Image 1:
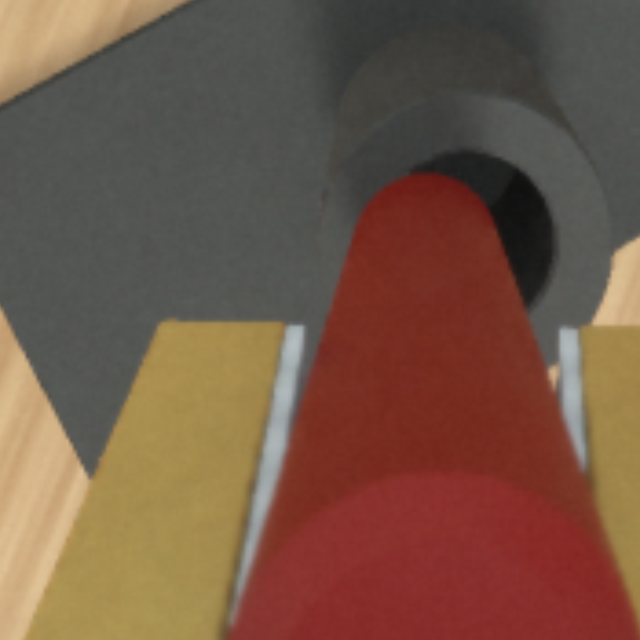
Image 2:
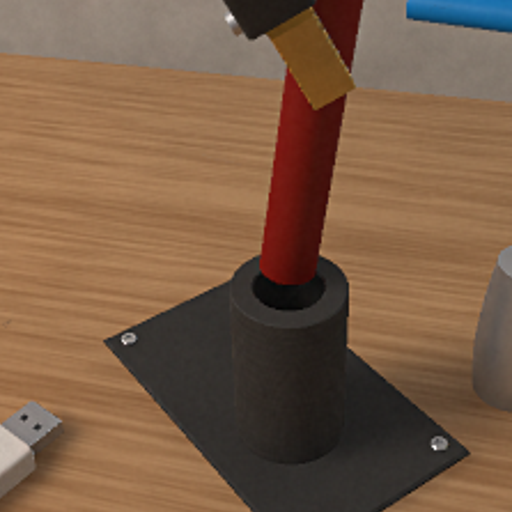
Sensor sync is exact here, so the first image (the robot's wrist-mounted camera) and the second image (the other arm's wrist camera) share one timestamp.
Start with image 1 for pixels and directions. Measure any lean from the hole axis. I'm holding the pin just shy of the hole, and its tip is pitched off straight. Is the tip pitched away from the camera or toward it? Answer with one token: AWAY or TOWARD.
AWAY
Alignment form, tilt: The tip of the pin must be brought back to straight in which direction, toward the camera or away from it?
The tip must be brought back 7.7° toward the camera.
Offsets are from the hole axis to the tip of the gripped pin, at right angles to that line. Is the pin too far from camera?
No
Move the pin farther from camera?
Yes
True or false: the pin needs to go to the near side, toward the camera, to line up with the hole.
False
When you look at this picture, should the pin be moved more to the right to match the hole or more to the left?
right
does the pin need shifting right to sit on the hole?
yes
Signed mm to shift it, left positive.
-3.9 mm
